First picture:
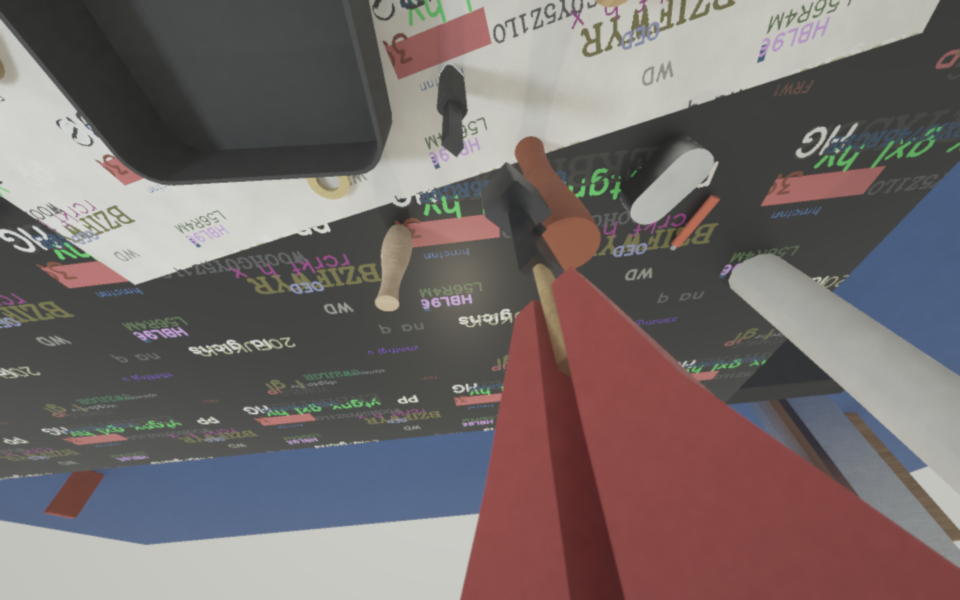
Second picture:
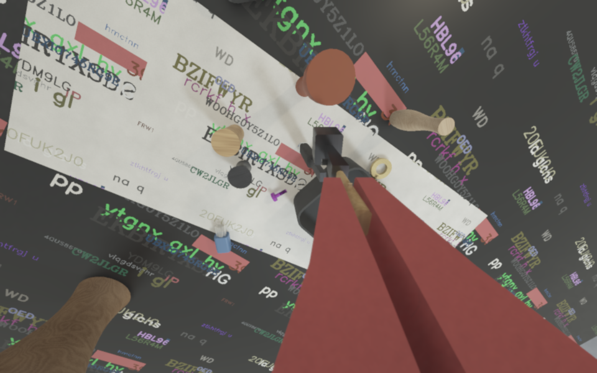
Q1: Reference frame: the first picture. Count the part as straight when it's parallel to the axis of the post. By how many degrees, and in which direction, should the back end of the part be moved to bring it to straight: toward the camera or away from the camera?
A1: 8°, away from the camera

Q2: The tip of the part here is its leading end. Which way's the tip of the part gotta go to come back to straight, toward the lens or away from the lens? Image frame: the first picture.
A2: Toward

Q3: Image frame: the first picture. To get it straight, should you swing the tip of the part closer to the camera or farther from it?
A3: closer

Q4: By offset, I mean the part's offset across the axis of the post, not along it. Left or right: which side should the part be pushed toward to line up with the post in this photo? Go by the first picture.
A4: left

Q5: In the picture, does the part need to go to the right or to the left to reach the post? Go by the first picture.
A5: It needs to go to the left.

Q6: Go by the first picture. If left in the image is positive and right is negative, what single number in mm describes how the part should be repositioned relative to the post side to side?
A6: +19.7 mm

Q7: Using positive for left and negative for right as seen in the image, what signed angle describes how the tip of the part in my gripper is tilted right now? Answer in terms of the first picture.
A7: 2°

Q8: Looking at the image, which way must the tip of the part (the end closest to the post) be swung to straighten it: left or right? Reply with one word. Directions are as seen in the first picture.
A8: right

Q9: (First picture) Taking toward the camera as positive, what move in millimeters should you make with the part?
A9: 21.3 mm

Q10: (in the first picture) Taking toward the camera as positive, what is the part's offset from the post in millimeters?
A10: -21.3 mm
